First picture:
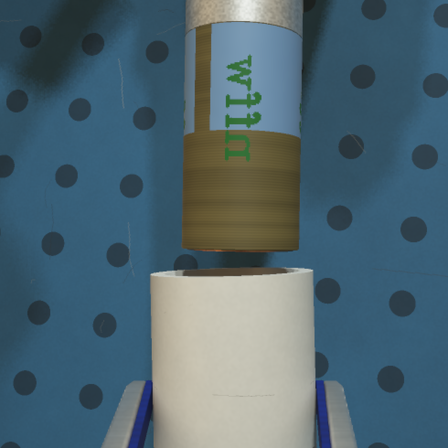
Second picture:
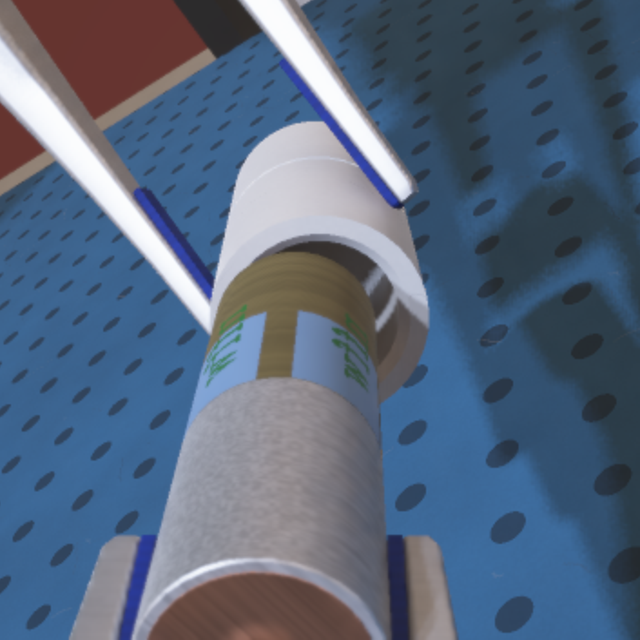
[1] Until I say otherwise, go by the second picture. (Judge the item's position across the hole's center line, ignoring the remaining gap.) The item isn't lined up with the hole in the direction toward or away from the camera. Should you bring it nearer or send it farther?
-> Farther
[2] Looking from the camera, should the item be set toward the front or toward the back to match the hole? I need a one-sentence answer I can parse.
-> It should be set toward the back.
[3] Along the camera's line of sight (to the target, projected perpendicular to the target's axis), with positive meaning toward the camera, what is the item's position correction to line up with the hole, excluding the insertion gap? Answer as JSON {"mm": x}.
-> {"mm": -1}
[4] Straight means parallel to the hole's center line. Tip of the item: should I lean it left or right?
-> Left.
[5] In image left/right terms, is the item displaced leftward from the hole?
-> Yes
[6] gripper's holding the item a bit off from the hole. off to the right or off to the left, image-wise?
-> to the left
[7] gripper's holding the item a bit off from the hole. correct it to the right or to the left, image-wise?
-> to the right
